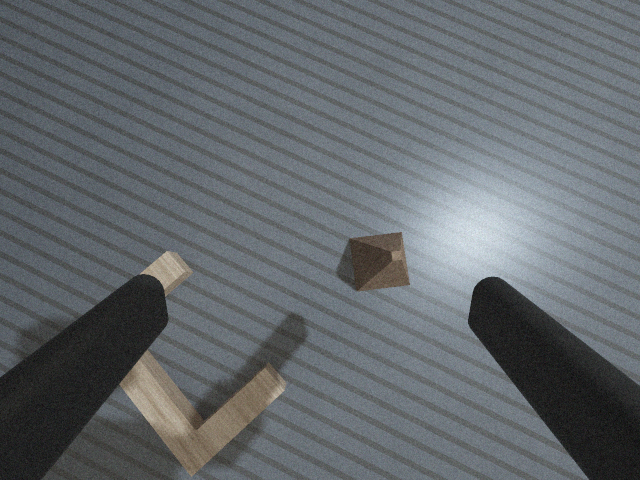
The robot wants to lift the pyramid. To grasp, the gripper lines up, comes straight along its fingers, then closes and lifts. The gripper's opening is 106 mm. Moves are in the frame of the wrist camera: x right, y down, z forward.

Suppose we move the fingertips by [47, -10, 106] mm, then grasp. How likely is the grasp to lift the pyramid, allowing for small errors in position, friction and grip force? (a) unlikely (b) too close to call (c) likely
c

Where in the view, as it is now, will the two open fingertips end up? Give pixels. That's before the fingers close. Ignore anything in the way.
[311, 257] and [466, 258]
